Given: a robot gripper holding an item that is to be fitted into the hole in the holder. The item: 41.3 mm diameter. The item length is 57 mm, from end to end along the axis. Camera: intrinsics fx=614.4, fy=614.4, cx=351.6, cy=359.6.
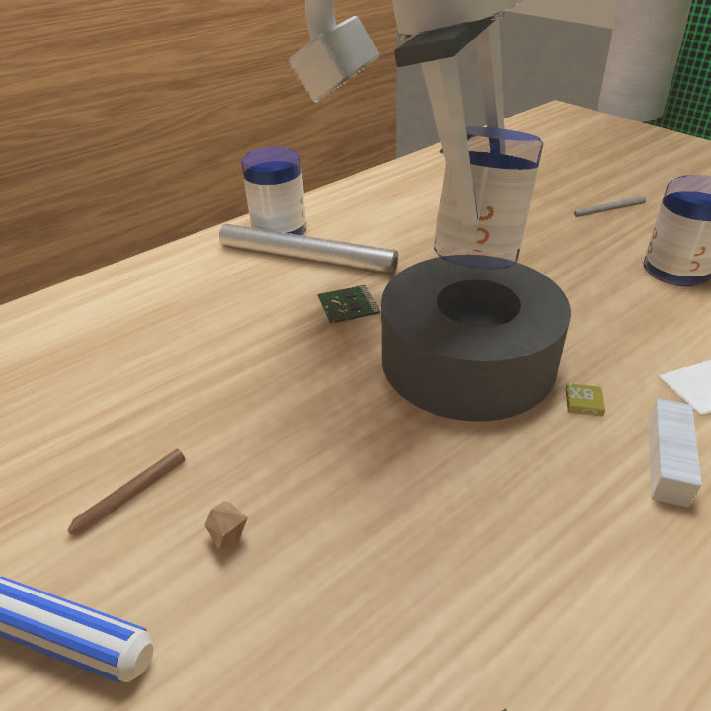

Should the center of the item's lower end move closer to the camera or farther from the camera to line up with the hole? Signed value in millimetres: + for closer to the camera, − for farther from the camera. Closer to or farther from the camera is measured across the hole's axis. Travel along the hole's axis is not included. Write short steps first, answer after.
Lower end at (474, 256), hole at (478, 302)
Gap along the axis ≈ 24.8 mm
Pushed straight in, it lands at (470, 298)
Its miss has a component of 3.4 px farther from the camera
Scale that way ≈ 1.09 px/mm
Offset = 3.4 / 1.09 = 3.1 mm
Answer: 3.1
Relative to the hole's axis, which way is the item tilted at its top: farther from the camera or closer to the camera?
farther
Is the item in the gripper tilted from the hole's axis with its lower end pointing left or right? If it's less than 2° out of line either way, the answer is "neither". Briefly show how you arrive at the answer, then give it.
Lower end at (474, 256)
50 mm back along its center line: (494, 150)
If it were straight, that would be at (485, 156)
The difference has a component of 8.5 px right
At about 2.28 px/mm, that's 8.5 / 2.28 = 3.7 mm
Its top leans asin(3.7 / 50) = 4° that way, so its lower end points left
Answer: left
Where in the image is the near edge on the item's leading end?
(474, 268)
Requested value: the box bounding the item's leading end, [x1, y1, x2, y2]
[437, 244, 513, 269]
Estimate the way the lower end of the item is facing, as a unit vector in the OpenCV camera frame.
[-0.08, 0.88, 0.47]
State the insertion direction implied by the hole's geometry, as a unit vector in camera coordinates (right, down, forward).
[0.04, 0.77, 0.64]
